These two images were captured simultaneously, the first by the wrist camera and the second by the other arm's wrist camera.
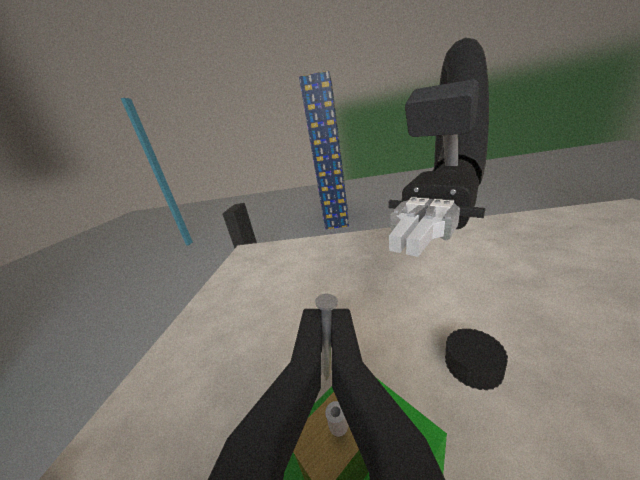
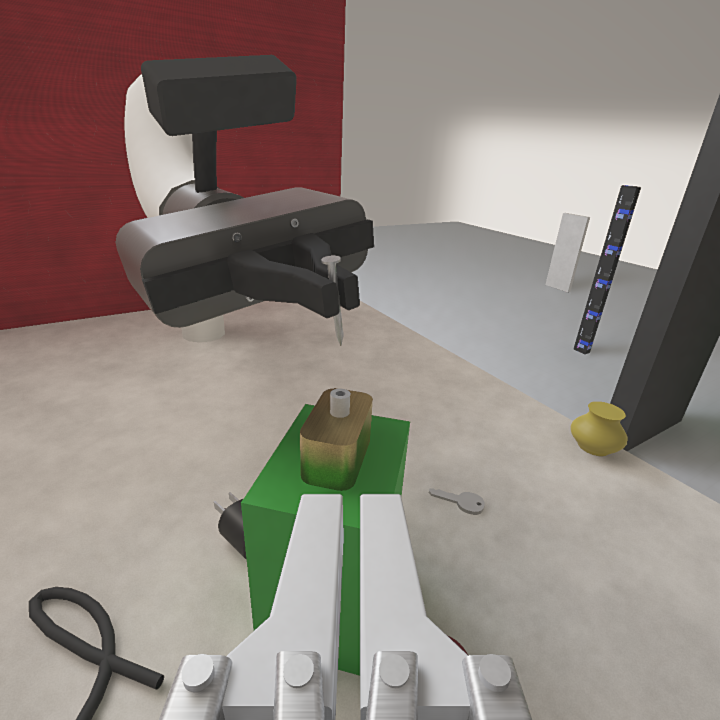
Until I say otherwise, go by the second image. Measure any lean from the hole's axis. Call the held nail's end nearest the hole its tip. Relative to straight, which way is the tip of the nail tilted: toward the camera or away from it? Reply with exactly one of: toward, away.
away

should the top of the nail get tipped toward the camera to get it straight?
no

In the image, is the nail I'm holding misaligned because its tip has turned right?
Yes

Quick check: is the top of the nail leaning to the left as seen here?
Yes.

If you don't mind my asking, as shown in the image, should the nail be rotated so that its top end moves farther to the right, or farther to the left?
Its top end should move 7.2° farther to the right.

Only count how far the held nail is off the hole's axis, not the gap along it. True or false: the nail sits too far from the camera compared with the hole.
True

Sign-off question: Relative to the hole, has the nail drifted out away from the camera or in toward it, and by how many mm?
Out away from the camera, 1.5 mm
